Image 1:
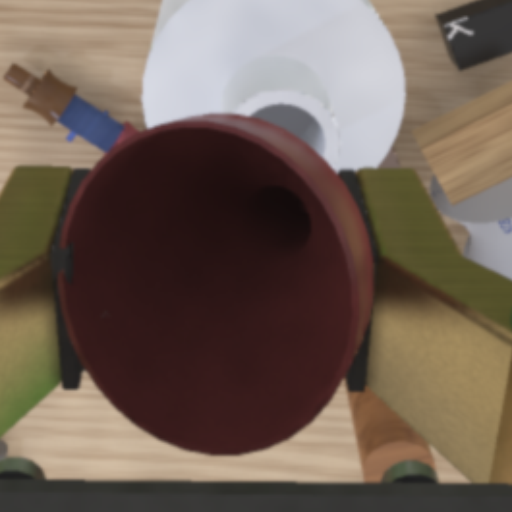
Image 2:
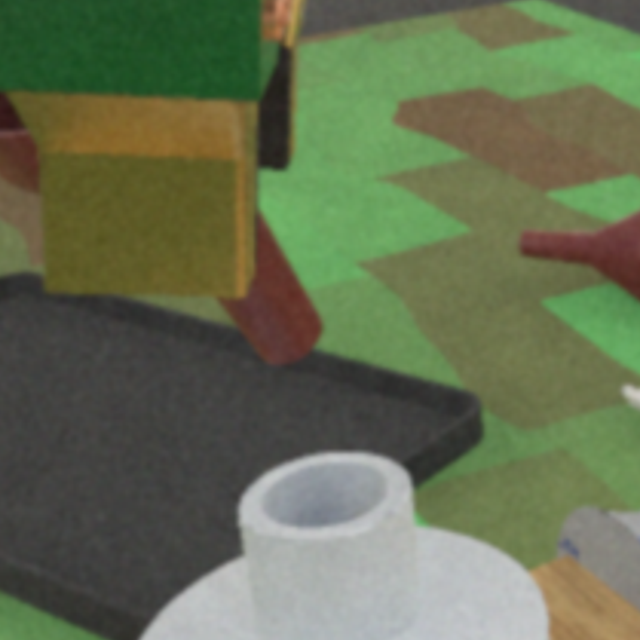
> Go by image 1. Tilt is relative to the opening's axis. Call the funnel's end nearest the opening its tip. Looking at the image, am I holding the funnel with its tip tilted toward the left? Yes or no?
No
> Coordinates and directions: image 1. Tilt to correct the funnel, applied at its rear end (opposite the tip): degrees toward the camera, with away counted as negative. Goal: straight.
-22°
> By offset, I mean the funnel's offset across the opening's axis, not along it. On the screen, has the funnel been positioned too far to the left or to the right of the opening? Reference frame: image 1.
It has been positioned too far to the right.
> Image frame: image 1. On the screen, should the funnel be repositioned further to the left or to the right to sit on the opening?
It should be repositioned further to the left.
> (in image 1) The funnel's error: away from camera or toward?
Toward the camera.
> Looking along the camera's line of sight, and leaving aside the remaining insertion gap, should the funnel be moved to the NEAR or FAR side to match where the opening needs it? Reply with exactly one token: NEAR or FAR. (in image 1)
FAR
